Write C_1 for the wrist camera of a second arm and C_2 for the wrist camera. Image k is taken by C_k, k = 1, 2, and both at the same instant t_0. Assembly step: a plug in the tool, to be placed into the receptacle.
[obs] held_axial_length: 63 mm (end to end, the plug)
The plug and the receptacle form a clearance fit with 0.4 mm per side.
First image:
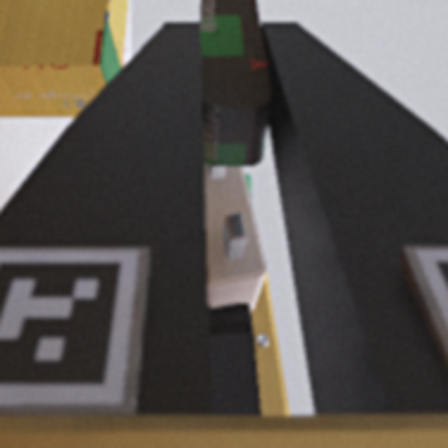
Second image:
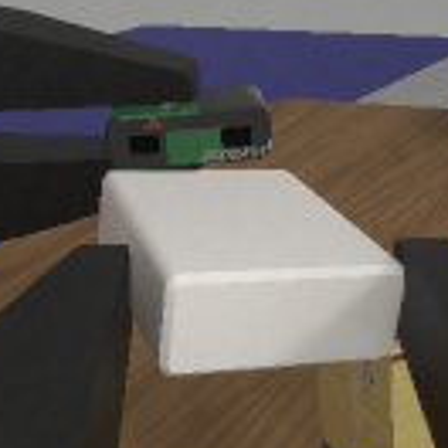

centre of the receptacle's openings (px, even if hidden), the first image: [227, 98]
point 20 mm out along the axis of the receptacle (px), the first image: [224, 153]
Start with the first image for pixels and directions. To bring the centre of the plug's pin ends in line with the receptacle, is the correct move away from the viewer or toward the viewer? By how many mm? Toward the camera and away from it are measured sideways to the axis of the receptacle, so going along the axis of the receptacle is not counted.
5.0 mm away
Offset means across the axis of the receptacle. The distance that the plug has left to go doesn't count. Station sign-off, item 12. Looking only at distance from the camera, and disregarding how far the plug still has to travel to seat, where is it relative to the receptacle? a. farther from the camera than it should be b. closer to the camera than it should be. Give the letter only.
b
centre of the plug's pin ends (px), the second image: [171, 178]
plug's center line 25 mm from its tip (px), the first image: [222, 215]
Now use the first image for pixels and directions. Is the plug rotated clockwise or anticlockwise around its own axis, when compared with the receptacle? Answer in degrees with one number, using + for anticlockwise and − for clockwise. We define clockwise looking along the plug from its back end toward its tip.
-10
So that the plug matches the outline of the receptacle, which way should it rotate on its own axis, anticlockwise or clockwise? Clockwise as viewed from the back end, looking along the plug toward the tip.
anticlockwise
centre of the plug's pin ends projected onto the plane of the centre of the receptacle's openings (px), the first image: [229, 114]
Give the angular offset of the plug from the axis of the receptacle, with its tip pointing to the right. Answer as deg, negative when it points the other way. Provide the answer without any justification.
2
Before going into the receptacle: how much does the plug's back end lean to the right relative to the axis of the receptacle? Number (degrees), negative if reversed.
-2
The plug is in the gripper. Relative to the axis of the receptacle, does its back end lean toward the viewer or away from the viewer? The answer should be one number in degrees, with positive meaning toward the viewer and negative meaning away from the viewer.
-15
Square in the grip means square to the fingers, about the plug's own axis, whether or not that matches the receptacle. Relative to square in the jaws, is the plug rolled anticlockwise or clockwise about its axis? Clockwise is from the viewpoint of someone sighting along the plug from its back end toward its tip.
clockwise
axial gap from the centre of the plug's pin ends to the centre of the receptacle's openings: 24.8 mm
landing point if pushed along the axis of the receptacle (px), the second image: [168, 140]
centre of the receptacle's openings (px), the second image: [190, 140]
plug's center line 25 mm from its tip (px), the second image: [208, 223]
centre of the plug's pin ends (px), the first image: [226, 181]
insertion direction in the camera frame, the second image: [-0.04, -0.36, 0.93]
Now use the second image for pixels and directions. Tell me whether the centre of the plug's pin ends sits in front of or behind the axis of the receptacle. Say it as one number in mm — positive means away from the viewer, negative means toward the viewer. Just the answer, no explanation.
-0.5
